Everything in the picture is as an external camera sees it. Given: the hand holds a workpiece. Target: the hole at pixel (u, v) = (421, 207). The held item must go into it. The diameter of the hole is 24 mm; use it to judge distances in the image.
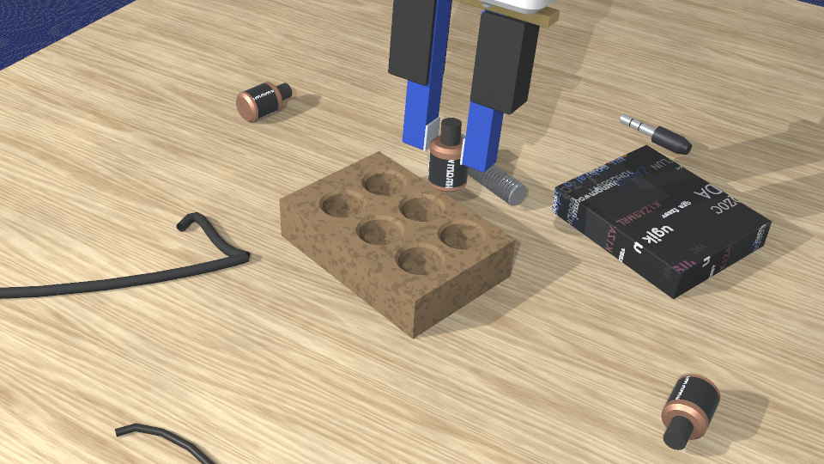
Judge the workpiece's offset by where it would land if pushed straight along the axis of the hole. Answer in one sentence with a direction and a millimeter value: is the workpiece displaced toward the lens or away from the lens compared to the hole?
It is displaced 6.2 mm toward the lens.
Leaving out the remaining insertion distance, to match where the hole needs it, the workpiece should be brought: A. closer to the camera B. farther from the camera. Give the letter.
B
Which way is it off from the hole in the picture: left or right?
Right
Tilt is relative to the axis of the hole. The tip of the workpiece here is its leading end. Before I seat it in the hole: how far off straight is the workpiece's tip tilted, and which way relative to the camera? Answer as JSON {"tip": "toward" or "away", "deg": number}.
{"tip": "toward", "deg": 6}
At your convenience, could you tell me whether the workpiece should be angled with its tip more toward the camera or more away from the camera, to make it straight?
Away
